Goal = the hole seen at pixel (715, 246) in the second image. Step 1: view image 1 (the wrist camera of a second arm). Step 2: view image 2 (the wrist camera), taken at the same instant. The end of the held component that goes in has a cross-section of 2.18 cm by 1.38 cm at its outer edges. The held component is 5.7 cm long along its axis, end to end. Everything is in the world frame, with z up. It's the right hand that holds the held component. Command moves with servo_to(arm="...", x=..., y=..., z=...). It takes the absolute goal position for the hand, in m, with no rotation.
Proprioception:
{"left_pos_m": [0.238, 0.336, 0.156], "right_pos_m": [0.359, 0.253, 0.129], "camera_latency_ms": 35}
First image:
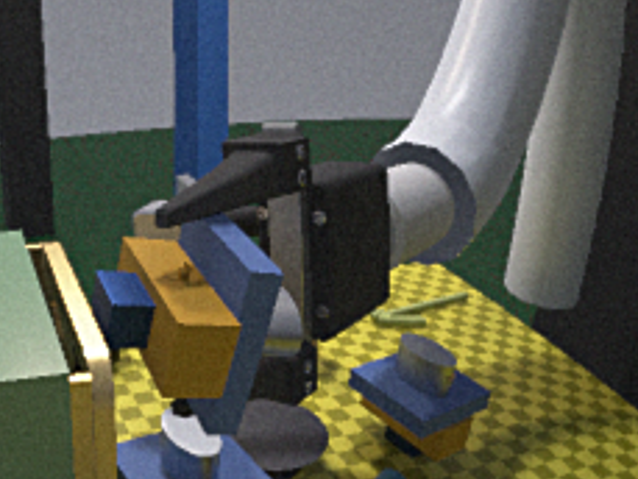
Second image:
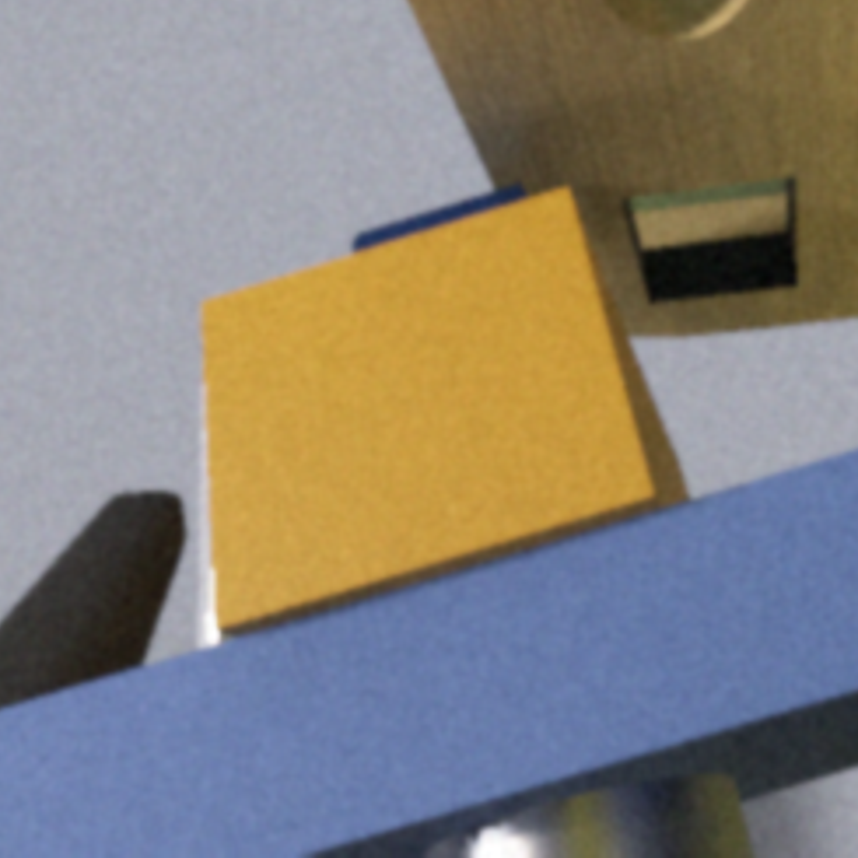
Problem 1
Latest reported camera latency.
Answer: 35 ms
